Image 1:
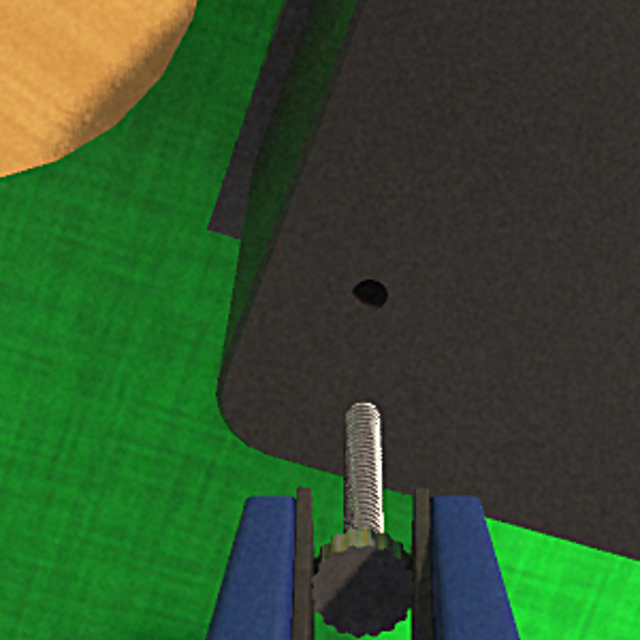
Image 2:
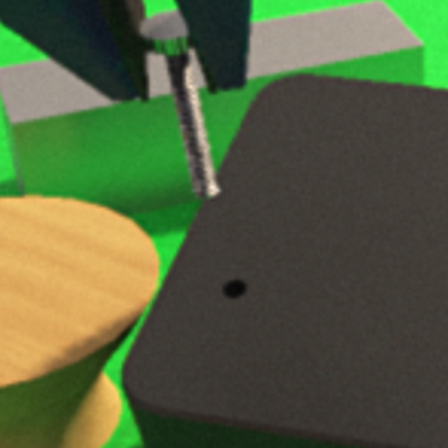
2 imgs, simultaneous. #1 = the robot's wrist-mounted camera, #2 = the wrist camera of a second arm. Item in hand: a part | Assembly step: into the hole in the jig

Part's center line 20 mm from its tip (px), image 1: (363, 559)
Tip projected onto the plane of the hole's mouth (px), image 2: (231, 289)
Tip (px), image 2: (206, 192)
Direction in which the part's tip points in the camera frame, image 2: [0.07, 0.77, 0.63]
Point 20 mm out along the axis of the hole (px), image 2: (207, 181)
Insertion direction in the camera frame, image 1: [0.01, -0.38, 0.92]
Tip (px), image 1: (363, 417)
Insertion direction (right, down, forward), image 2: [0.07, 0.67, 0.74]
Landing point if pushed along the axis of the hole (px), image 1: (365, 296)
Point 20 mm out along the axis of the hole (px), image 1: (368, 429)
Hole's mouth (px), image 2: (234, 288)

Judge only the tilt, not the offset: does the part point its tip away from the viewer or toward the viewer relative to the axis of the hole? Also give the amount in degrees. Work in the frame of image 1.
Away, 8°

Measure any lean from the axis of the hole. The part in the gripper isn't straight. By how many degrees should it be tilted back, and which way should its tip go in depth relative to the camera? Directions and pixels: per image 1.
8°, tip toward the camera

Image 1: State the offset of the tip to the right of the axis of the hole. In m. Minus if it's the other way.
0.000
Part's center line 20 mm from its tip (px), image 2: (176, 52)
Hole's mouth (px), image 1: (369, 295)
